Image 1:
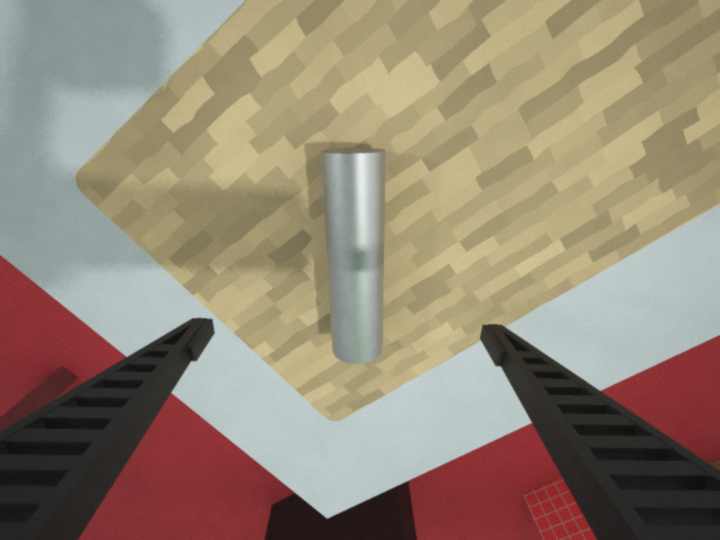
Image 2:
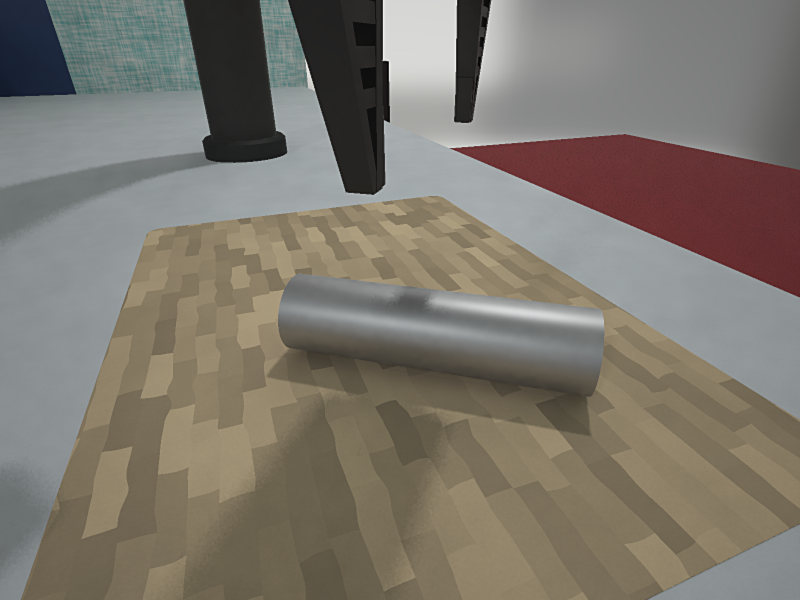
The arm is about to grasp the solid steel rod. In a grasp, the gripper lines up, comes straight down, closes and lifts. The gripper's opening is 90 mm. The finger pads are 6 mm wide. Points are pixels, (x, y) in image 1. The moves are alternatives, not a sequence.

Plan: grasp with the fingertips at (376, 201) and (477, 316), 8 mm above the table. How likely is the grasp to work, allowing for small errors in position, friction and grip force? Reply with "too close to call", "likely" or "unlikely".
unlikely

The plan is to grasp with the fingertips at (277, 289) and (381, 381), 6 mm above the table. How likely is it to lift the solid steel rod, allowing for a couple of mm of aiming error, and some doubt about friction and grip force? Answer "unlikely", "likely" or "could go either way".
unlikely

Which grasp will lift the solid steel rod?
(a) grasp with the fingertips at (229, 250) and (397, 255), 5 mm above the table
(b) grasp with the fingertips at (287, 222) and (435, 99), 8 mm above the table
(a)

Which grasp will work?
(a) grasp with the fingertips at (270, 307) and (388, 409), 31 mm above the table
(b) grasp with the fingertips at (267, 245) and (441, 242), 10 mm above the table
(b)

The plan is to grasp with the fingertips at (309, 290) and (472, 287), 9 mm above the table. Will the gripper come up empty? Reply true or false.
false

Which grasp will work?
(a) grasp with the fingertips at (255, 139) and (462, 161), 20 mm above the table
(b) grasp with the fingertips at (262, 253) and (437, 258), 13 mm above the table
(b)

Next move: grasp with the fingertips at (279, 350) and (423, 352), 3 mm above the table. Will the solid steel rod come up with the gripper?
No

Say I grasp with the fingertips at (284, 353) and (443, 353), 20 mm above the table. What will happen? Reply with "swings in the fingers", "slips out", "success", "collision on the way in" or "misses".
slips out
